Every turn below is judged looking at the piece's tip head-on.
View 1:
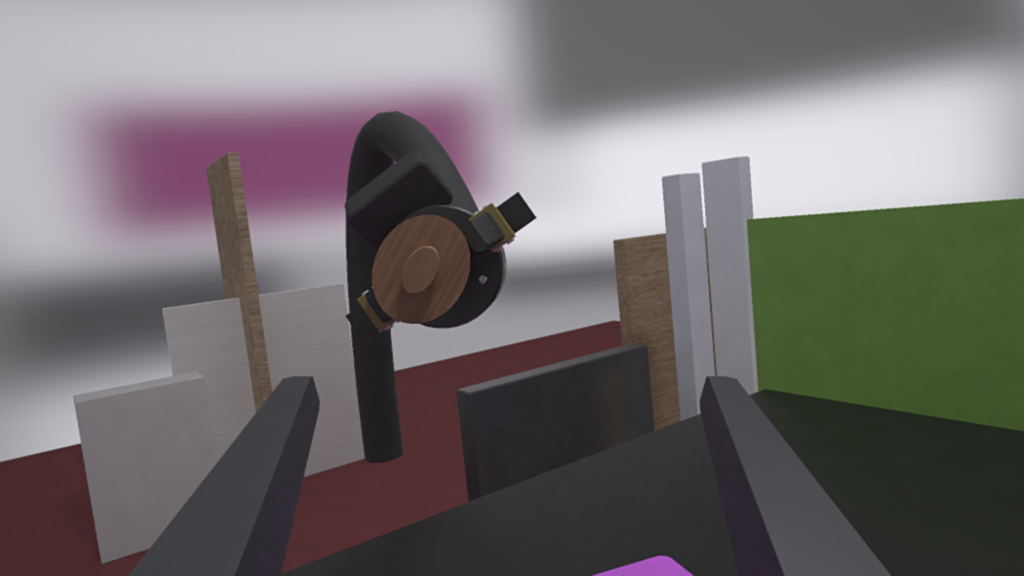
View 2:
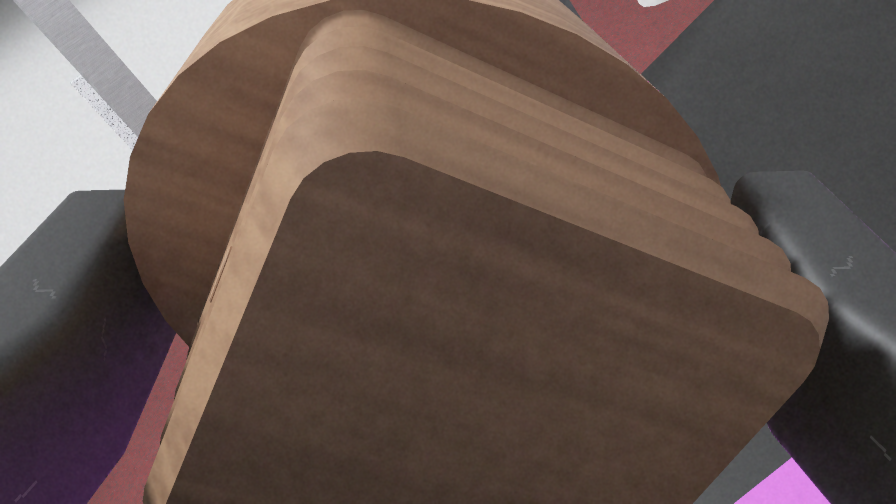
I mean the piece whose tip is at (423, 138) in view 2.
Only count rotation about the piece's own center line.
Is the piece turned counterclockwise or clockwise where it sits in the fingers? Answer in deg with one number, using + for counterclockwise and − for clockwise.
27.0
